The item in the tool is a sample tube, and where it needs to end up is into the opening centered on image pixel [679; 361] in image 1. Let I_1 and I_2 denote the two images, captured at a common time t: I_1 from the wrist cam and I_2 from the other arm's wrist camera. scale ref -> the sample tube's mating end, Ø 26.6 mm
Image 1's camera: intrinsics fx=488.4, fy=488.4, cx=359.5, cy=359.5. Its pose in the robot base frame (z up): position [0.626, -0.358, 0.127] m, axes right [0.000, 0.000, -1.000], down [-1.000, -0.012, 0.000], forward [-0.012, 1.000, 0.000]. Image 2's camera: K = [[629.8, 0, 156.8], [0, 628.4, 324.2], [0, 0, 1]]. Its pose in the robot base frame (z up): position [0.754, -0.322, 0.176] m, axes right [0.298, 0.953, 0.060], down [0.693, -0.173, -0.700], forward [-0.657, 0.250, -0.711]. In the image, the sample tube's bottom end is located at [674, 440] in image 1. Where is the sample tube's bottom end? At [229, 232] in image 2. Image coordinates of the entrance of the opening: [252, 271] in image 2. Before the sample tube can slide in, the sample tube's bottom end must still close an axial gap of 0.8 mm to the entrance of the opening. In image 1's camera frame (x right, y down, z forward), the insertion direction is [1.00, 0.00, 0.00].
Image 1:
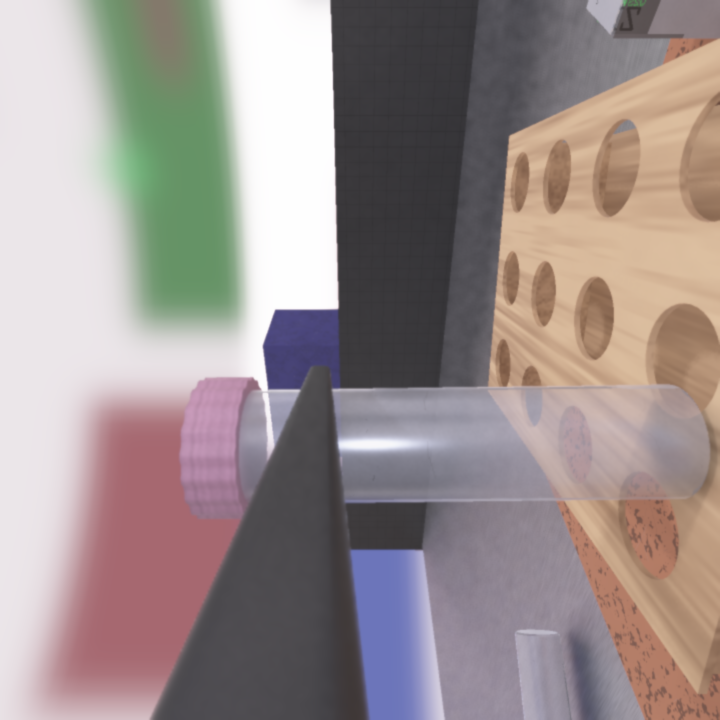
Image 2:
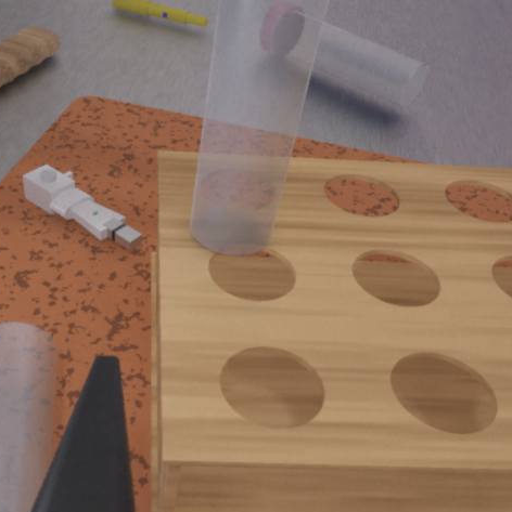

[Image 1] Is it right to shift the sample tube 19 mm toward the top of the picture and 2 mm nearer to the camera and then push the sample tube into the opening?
Yes. It's already straight, so go ahead.
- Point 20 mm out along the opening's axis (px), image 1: [594, 361]
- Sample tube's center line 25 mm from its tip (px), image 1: [568, 442]
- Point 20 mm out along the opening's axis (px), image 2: [264, 217]
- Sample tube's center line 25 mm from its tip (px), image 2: [242, 164]
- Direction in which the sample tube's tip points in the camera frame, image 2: [-0.07, 0.71, 0.70]
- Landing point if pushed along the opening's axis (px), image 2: [229, 234]
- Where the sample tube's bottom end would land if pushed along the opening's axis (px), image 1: [678, 440]
